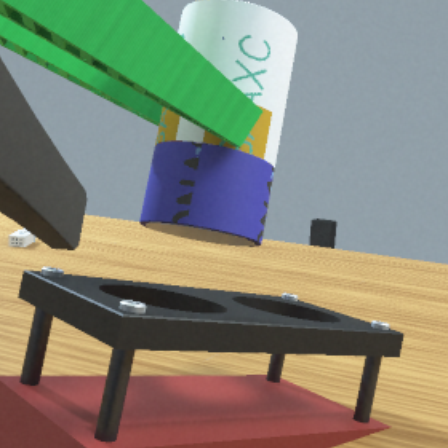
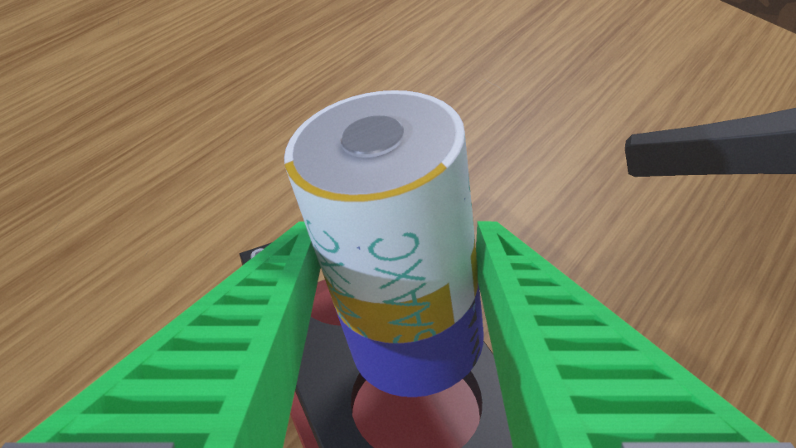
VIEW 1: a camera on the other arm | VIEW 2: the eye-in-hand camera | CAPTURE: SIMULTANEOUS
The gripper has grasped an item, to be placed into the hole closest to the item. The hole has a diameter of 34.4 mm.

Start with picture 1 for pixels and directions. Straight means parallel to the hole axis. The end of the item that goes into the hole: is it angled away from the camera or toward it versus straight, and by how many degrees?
Toward the camera, 9°
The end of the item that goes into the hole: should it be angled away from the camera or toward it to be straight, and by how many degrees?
Away from the camera, 9°
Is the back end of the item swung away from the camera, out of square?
Yes
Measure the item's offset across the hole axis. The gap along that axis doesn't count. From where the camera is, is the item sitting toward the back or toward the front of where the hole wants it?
back
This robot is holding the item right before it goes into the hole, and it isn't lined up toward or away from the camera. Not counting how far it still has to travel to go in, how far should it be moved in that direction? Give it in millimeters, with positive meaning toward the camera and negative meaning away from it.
+1 mm
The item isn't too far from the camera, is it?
Yes, it is.
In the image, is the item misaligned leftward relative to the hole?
No
